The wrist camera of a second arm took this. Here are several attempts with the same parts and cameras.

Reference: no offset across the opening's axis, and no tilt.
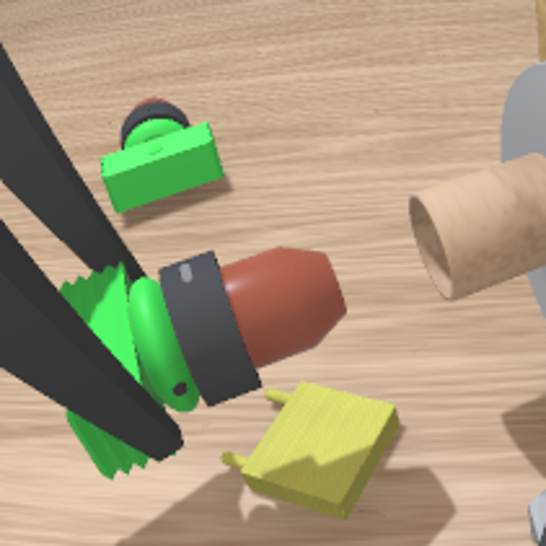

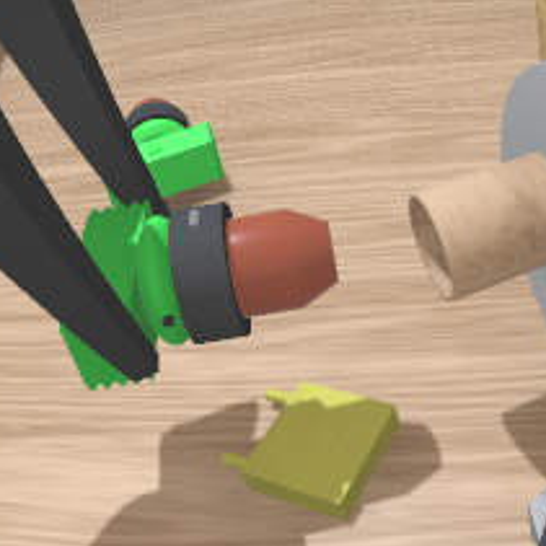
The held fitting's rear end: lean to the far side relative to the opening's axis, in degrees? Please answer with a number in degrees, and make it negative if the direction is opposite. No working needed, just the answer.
7
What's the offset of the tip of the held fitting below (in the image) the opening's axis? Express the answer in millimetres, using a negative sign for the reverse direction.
-8.4
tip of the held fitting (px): (333, 251)
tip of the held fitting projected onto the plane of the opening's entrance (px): (411, 223)
